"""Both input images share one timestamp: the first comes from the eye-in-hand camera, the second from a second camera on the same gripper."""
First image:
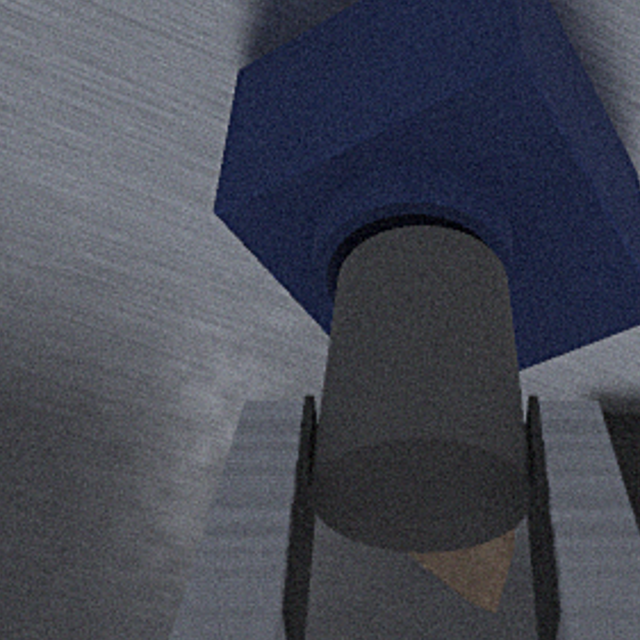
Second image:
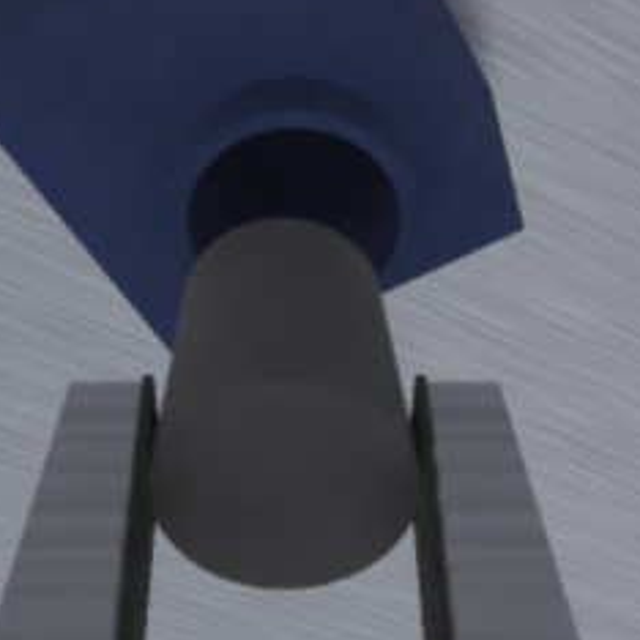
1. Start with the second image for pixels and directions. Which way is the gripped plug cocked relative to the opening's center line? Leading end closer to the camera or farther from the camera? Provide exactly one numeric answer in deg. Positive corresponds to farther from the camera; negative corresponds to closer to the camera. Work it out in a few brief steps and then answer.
If it were straight, the gripped plug would be seen about 37° from end-on
It's seen about 32° from end-on
Its tail end leans 37 - 32 = 5° closer to the camera, so its leading end points farther from the camera
Final answer: 5
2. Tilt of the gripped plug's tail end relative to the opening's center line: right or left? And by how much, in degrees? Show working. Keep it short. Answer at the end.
Leading end at x=282, y=305
30 mm back along its center line: x=284, y=466
If it were straight, that would be at x=281, y=483
The difference has a component of 3.3 px right
At about 9.96 px/mm, that's 3.3 / 9.96 = 0.3 mm
Its tail end leans asin(0.3 / 30) = 1° that way, so its leading end points left
Final answer: 1° right
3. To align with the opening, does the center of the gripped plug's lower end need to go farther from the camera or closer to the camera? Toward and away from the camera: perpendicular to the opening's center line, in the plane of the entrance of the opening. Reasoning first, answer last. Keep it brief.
The second image: leading end at x=282, y=305, opening at x=293, y=224
The first image: leading end at x=422, y=287, opening at x=413, y=283
Let g be the gap along the axis, d the offset away from the second image's camera, and s the offset to the right in the second image
s ≈ -1.3 mm
In the second image it looks 9.5 mm out along the axis: 0.54 g + 0.84 d + 0.01 s = 9.5
In the first image it looks 0.6 mm out along the axis: 0.68 g - 0.73 d = 0.6
Solving: g = 7.7 mm, d = 6.4 mm
Final answer: closer
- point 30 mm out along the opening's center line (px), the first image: x=413, y=443
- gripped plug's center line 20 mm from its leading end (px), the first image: x=421, y=405
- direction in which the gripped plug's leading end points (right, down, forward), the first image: [0.01, -0.84, 0.55]
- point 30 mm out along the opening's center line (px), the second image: x=294, y=387
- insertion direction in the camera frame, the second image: [0.00, -0.68, 0.73]
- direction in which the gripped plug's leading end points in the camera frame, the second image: [-0.01, -0.62, 0.78]
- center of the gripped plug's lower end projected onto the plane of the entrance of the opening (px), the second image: x=283, y=268
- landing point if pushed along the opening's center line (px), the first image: x=422, y=249
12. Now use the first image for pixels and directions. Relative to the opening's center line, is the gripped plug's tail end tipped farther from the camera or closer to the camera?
farther
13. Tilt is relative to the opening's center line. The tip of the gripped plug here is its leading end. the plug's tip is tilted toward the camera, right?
yes
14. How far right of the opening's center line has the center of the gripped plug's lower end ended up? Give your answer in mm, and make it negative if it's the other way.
1.3
